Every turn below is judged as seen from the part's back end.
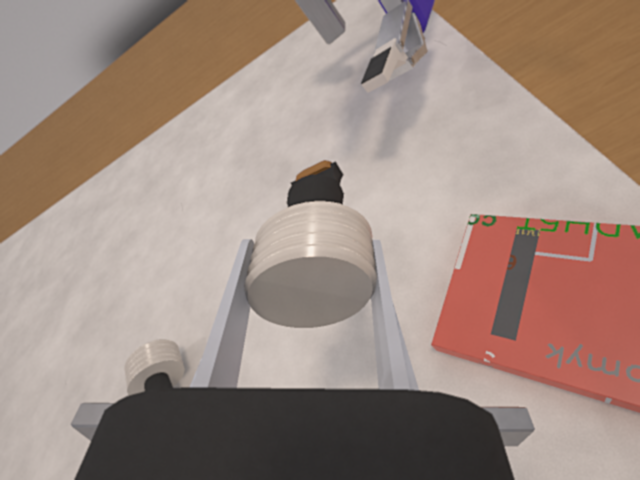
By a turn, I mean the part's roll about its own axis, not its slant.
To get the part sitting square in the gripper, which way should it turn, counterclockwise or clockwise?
clockwise
